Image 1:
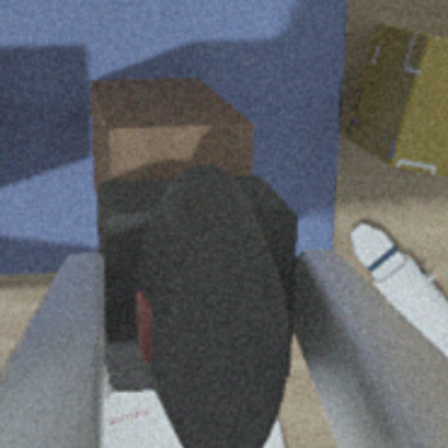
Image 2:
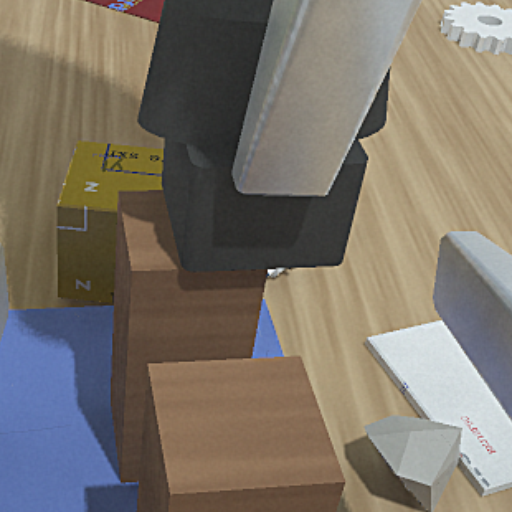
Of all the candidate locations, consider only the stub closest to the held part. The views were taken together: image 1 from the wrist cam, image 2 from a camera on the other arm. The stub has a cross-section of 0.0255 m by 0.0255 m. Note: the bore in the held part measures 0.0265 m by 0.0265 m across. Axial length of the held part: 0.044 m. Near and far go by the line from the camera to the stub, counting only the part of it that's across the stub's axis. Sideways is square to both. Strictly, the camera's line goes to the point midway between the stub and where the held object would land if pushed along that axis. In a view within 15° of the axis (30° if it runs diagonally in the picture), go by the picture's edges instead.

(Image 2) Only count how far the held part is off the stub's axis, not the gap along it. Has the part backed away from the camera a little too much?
Yes

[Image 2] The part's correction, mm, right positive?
-11 mm

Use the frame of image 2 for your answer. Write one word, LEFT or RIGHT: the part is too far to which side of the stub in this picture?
RIGHT
